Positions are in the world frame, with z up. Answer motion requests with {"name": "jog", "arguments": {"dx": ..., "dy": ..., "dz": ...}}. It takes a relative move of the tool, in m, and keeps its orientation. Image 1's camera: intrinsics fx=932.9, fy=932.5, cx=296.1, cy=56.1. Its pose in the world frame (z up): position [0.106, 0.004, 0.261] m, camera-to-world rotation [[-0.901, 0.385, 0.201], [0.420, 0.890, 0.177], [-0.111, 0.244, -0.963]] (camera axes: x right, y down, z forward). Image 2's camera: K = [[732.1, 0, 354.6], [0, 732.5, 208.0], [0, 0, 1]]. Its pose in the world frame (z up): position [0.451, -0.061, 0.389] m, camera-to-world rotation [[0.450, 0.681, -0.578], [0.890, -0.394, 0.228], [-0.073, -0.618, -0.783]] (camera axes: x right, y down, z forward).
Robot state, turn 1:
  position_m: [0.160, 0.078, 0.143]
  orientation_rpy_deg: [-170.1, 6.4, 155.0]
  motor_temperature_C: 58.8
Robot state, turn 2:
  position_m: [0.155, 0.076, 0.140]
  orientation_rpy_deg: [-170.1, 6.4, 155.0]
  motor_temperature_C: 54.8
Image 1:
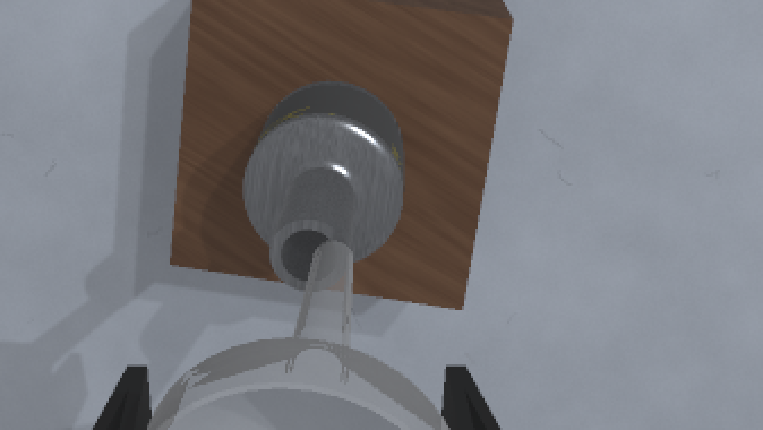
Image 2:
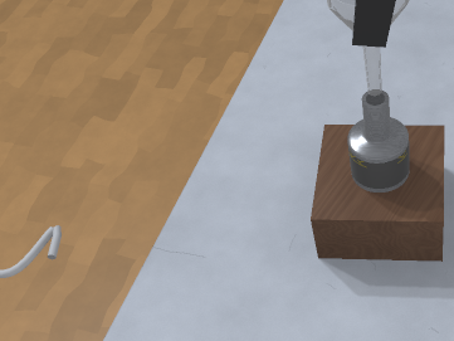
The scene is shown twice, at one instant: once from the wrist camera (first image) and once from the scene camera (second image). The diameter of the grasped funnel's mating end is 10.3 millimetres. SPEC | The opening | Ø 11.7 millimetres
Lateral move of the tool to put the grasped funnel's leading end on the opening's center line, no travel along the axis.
{"name": "jog", "arguments": {"dx": 0.005, "dy": -0.002, "dz": 0.000}}
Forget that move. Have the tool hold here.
{"name": "jog", "arguments": {"dx": 0.000, "dy": 0.000, "dz": 0.000}}
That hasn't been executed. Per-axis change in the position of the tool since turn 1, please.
[-0.005, -0.002, -0.003]
